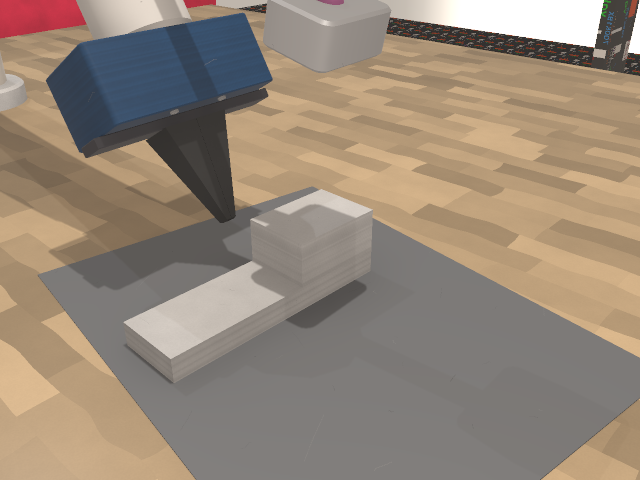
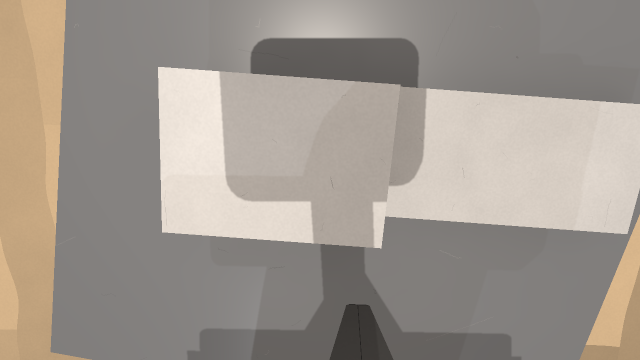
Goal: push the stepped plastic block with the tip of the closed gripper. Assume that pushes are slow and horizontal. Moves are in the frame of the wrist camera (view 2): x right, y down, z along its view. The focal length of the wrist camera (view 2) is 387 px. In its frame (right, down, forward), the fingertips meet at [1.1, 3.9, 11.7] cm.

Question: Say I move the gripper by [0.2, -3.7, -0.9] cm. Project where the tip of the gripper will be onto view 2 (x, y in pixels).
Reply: [365, 186]

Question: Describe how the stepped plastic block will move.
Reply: It slides along with almost no turn.
